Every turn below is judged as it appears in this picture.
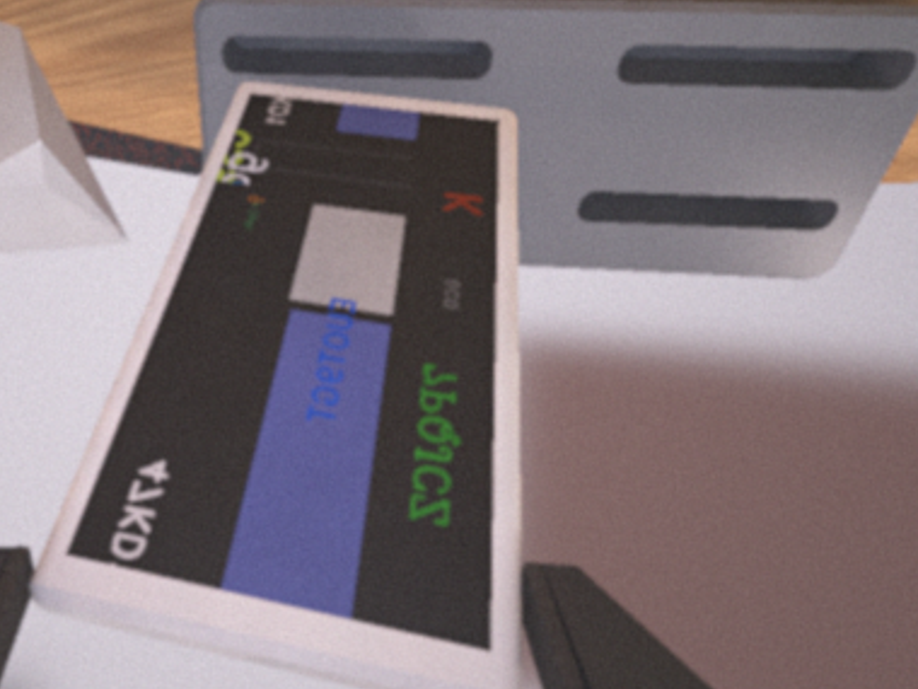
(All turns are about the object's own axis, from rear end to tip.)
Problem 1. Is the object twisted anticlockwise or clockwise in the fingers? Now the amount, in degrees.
1.9° anticlockwise

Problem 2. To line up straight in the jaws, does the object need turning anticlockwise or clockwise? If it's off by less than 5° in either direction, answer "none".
none
